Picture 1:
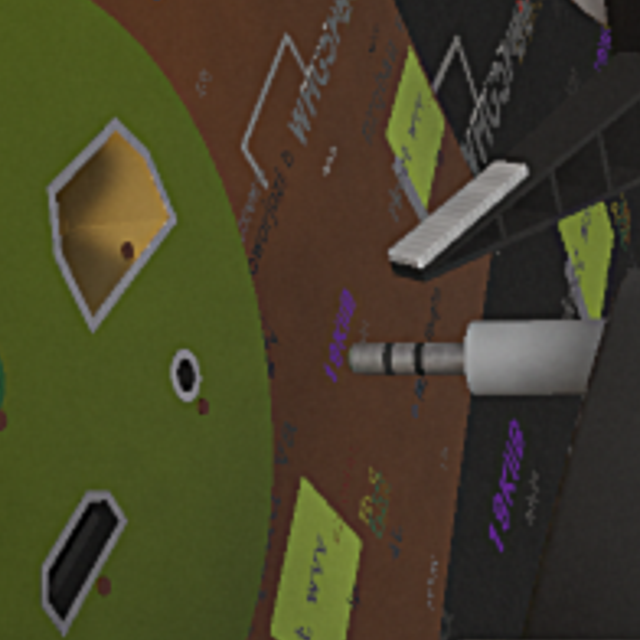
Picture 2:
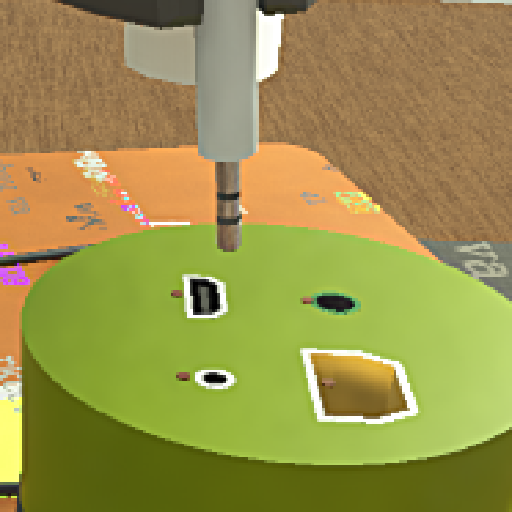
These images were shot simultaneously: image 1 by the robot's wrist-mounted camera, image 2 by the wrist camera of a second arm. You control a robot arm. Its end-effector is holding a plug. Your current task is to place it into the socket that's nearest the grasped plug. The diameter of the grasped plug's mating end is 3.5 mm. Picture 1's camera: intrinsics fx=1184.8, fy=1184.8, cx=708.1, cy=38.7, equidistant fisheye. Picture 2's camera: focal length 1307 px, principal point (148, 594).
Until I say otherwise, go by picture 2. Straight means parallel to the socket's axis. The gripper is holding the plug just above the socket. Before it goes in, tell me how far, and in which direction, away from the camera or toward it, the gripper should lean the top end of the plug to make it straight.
3 degrees, away from the camera

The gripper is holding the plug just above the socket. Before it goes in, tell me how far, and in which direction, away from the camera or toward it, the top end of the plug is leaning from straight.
3 degrees, toward the camera

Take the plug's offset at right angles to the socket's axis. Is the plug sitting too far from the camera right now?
No

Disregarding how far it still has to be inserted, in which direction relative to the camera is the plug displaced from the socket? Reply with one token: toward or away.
toward

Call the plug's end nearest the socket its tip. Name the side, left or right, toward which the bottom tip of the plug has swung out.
right

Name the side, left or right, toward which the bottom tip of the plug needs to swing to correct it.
left
